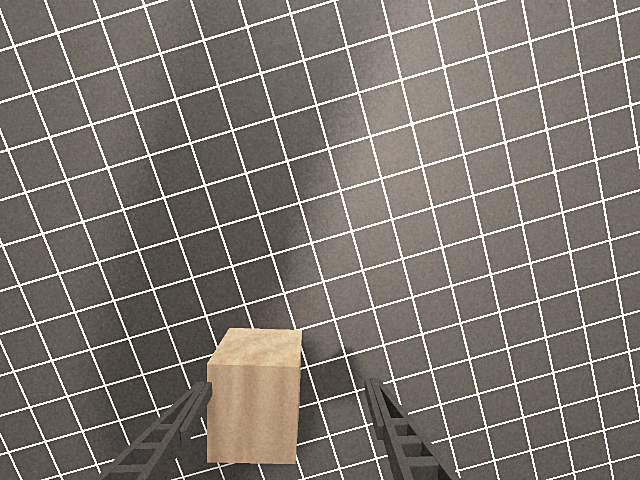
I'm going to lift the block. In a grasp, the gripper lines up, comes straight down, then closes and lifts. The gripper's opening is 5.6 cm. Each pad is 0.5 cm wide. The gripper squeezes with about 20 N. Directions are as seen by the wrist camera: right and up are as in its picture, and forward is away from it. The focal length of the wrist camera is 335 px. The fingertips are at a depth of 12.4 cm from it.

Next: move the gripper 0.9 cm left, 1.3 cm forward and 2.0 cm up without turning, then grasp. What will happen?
The fingers miss it, and close on air.
